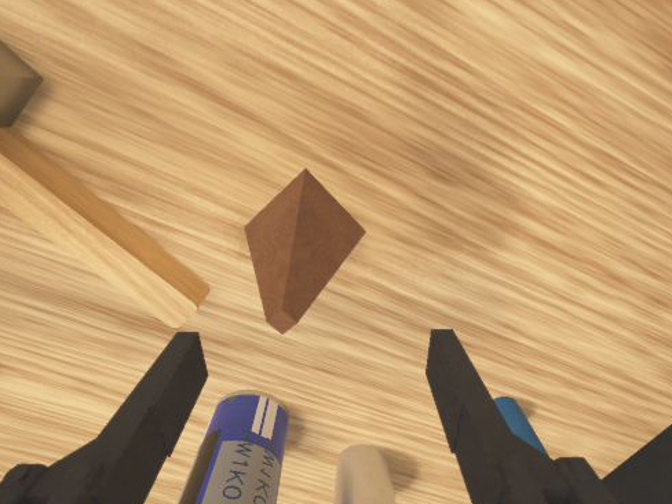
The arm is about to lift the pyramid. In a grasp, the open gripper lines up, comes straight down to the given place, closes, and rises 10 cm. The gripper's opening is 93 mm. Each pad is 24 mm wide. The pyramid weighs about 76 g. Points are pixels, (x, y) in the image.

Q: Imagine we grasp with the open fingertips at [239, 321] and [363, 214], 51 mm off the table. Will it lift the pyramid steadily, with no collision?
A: Yes.
